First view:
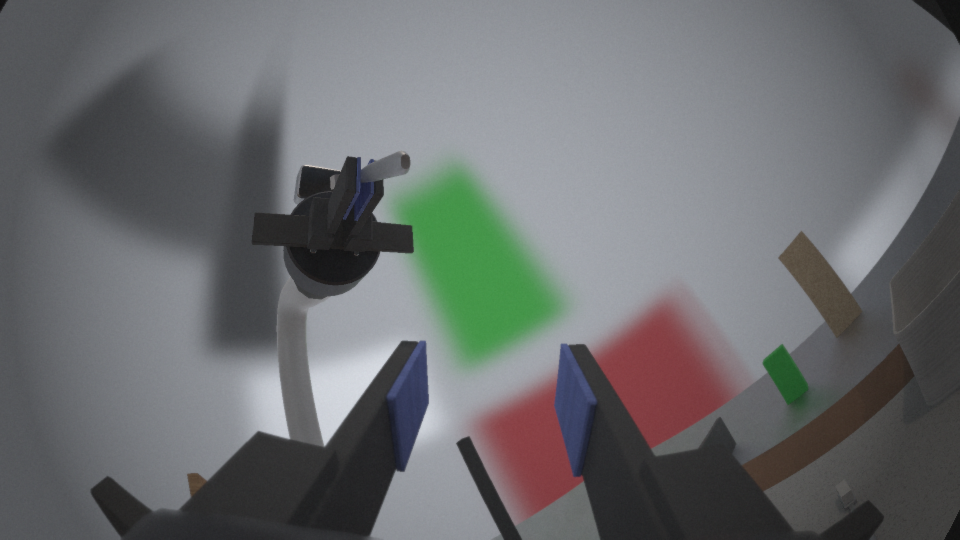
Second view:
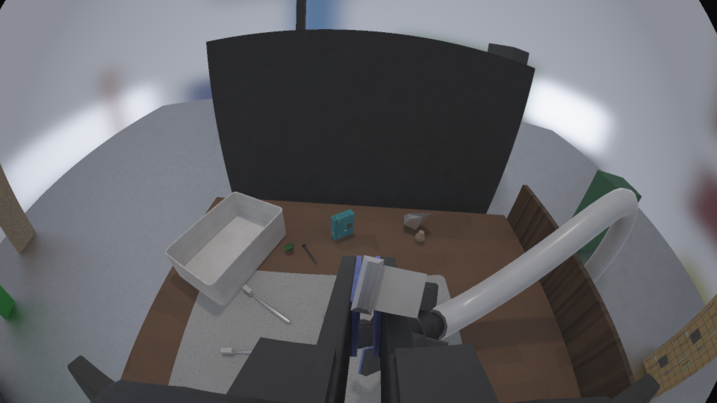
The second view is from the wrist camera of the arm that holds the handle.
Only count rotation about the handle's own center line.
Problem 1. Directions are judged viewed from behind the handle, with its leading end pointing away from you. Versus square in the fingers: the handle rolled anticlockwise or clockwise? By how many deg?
Clockwise, 11.6 degrees
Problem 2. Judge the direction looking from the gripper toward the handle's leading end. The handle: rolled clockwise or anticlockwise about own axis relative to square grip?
Clockwise
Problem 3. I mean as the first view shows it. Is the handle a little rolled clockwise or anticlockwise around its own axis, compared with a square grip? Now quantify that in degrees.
Anticlockwise, 11.6 degrees
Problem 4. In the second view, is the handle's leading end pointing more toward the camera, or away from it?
Away
